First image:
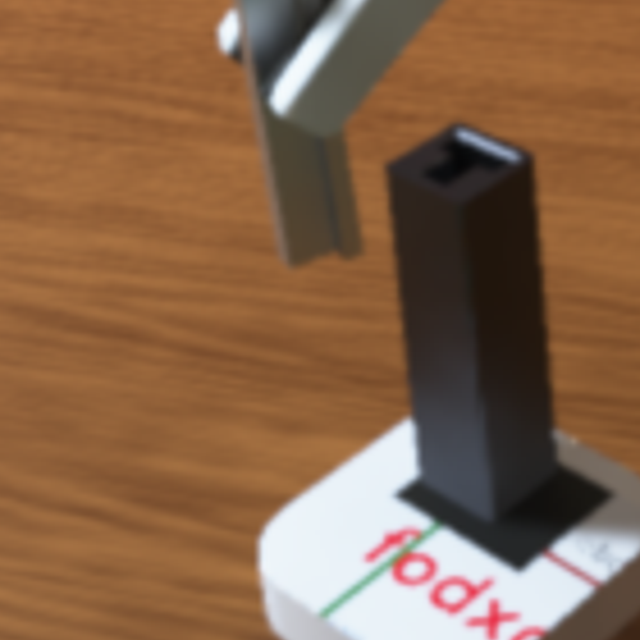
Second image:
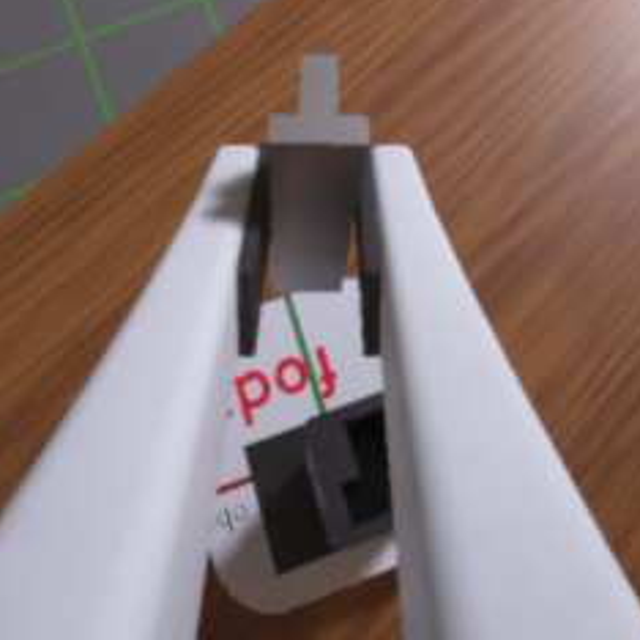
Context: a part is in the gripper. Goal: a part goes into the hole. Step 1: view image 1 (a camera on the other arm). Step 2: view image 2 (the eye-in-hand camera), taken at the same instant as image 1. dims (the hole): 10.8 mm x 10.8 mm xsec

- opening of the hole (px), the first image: [459, 161]
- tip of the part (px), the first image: [317, 250]
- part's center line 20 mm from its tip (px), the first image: [294, 117]
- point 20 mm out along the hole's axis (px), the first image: [447, 34]
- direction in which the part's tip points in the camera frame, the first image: [0.13, 0.93, 0.36]
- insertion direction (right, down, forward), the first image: [0.09, 0.93, 0.36]
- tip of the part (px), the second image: [307, 259]
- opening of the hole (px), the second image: [377, 462]
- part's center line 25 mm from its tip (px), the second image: [312, 194]
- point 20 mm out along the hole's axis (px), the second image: [389, 447]
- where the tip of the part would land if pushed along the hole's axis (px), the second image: [307, 259]
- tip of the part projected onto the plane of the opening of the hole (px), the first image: [317, 252]

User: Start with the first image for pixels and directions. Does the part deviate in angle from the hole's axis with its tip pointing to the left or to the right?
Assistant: right

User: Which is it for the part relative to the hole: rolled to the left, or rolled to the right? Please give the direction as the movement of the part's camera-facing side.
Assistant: left

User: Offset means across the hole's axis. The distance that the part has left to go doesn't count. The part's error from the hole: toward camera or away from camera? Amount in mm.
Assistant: Toward camera, 18.3 mm.

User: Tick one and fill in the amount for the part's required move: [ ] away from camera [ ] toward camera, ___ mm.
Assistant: Away from camera, 18.3 mm

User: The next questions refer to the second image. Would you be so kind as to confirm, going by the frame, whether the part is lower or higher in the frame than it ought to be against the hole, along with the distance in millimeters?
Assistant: Higher, 25.7 mm

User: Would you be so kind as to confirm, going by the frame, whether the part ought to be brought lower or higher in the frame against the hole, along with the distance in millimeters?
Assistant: Lower, 25.7 mm
